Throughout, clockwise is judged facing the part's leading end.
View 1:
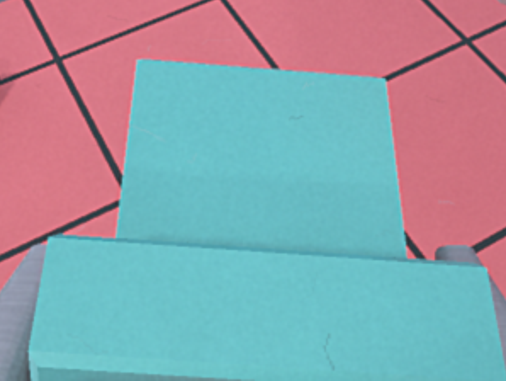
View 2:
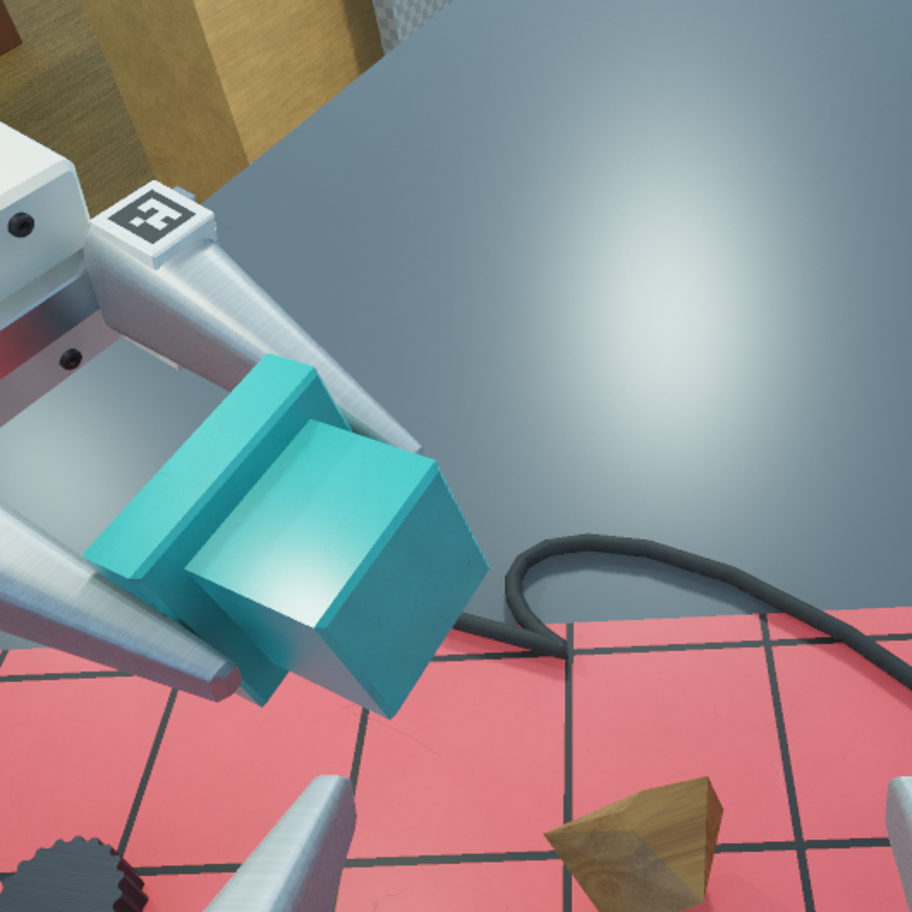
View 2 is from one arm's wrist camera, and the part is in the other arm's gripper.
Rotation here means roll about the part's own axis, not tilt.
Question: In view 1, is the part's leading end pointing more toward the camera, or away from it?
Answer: Away
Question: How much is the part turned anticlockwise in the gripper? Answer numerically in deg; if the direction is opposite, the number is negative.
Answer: 8
